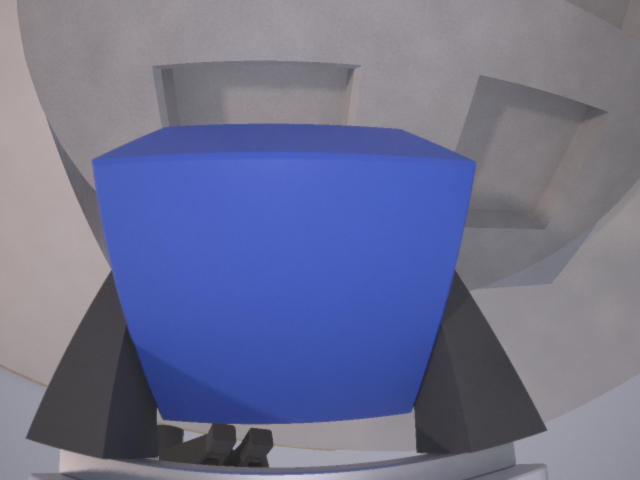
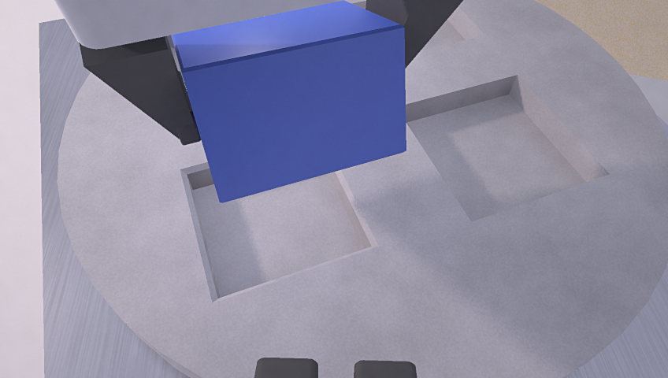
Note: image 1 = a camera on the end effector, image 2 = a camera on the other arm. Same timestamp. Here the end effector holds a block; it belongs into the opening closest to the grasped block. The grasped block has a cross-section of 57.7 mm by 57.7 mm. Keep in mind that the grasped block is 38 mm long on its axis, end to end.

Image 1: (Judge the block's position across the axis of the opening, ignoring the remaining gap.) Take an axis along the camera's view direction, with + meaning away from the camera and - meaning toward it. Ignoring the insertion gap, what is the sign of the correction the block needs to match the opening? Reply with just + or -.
-
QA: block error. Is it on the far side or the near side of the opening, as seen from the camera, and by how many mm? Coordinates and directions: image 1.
Far side, 1.0 mm
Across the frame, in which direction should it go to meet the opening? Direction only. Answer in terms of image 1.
left
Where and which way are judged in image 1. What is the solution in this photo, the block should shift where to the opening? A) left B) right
A
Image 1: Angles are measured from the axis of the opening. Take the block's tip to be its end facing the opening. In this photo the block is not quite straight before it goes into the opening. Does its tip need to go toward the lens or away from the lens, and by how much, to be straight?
Toward the lens, 21.4°
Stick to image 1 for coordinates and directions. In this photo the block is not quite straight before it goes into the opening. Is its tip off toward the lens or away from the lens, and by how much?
Away from the lens, 21.4°
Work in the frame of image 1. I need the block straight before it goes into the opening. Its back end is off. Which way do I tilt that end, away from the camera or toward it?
Away from the camera.
